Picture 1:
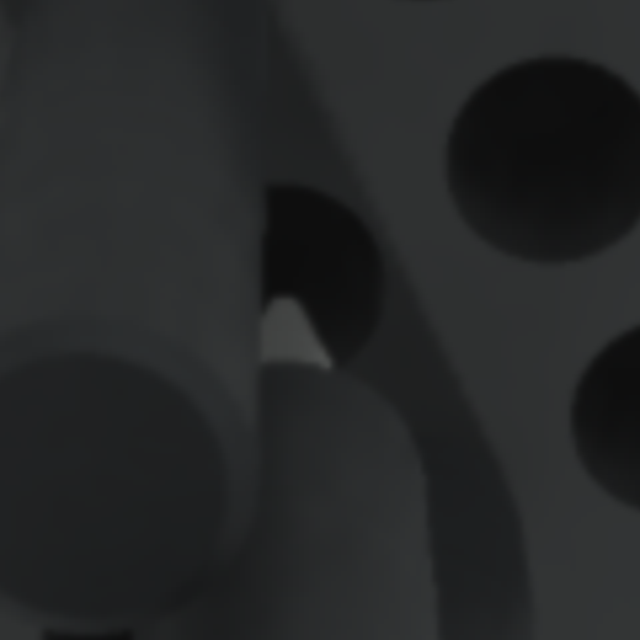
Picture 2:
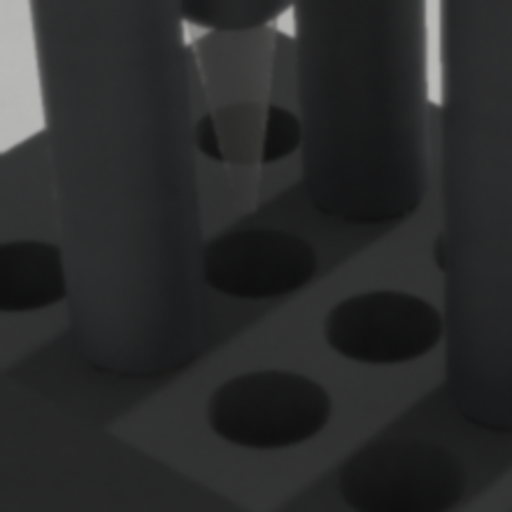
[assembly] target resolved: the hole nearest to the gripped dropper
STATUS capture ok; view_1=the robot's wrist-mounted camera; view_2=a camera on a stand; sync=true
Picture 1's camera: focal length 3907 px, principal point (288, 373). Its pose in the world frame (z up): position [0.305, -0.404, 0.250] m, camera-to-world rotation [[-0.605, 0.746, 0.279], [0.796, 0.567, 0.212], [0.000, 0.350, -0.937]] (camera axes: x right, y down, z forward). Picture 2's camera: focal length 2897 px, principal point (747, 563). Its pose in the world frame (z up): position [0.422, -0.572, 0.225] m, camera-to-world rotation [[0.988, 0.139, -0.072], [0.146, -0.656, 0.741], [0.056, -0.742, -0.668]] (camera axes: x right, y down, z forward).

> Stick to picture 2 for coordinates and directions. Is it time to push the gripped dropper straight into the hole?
Yes. It's lined up and straight, so push it straight in.
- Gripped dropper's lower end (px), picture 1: (284, 313)
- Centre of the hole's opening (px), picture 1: (278, 285)
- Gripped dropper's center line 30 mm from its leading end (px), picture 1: (285, 560)
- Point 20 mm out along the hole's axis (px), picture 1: (277, 433)
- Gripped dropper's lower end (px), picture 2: (246, 208)
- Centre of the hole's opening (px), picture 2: (258, 263)
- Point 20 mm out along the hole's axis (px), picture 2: (244, 74)
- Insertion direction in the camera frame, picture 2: [-0.06, 0.74, 0.67]
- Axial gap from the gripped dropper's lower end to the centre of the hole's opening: 0.0060 m
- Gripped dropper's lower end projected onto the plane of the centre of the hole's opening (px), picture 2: (250, 263)
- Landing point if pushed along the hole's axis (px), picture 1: (284, 273)
